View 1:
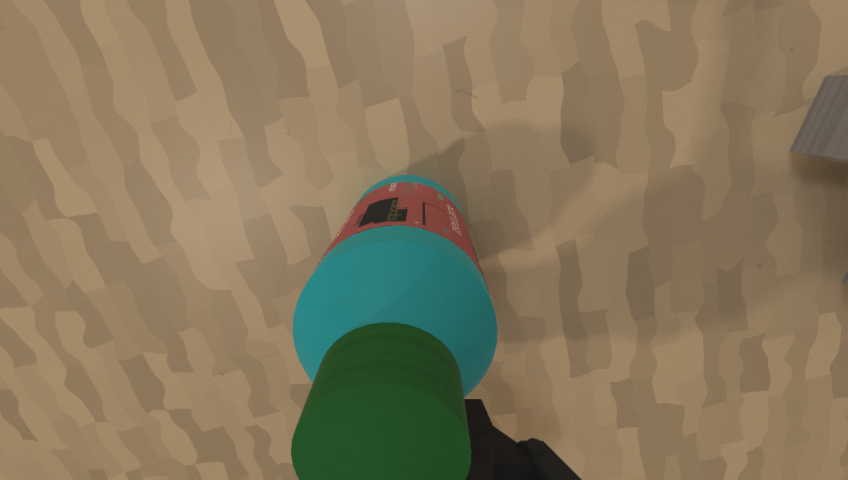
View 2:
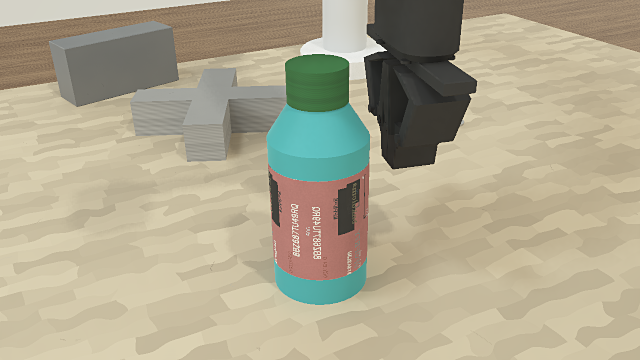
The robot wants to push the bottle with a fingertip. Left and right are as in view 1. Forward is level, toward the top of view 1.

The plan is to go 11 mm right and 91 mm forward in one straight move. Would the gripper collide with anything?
Yes.
